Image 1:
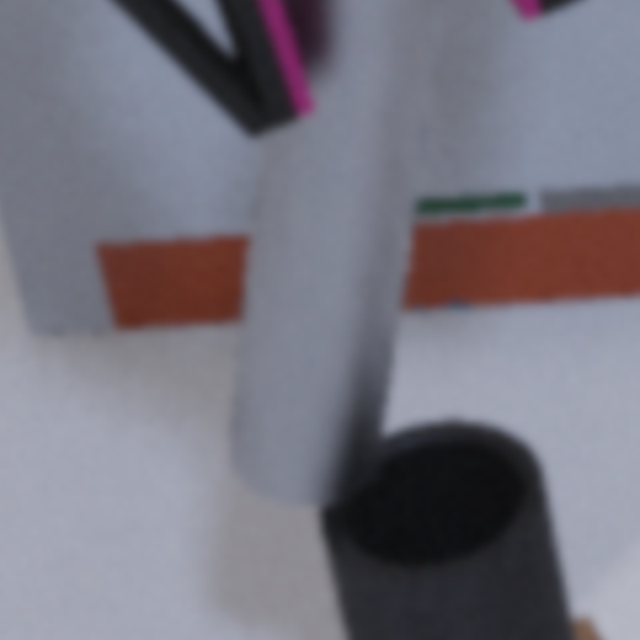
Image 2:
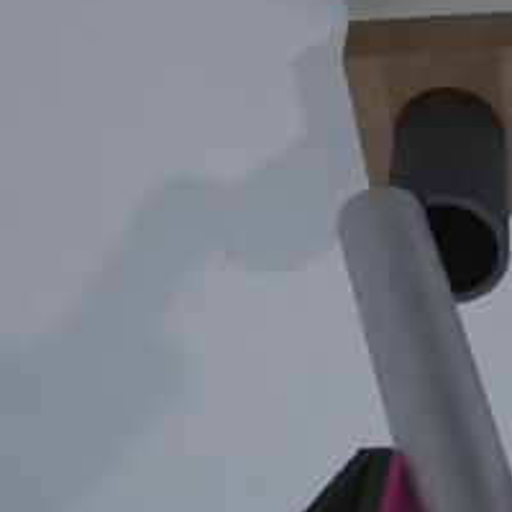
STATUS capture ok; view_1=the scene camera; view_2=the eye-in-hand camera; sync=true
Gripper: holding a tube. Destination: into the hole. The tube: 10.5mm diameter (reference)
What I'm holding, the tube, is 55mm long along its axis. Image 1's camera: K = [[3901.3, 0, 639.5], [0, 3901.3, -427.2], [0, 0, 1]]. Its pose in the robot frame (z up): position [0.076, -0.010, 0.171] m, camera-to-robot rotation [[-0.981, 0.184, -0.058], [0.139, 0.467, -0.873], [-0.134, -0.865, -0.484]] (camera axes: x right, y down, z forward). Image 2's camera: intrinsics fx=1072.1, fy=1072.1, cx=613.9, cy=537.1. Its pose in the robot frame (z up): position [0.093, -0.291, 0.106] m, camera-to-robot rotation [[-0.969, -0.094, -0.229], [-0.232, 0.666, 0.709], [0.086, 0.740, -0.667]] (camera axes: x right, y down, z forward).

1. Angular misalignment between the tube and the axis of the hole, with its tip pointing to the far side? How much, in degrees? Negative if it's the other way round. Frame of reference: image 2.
-7
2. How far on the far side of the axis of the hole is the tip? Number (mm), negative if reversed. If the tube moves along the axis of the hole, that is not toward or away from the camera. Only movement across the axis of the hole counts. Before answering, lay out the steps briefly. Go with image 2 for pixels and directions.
Image 2: tip at x=381, y=223, hole at x=446, y=251
Image 1: tip at x=304, y=450, hole at x=432, y=498
Let g be the gap along the axis, d the offset away from image 2's camera, and s the offset to the right in image 2
s ≈ -7.9 mm
In image 2 it looks -2.7 mm out along the axis: 0.54 g + 0.84 d + 0.04 s = -2.7
In image 1 it looks 5.1 mm out along the axis: 0.75 g - 0.66 d - 0.01 s = 5.1
Solving: g = 2.7 mm, d = -4.6 mm
So: -4.6
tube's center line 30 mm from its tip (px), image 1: x=345, y=120
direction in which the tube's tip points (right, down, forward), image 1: [-0.13, 0.83, 0.54]
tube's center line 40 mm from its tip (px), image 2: x=460, y=487
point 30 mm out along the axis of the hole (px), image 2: x=441, y=411
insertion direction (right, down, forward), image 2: [-0.09, -0.74, 0.67]
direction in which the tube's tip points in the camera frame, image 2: [-0.31, -0.80, 0.51]
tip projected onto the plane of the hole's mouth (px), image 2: x=383, y=211
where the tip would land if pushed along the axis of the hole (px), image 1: x=311, y=480
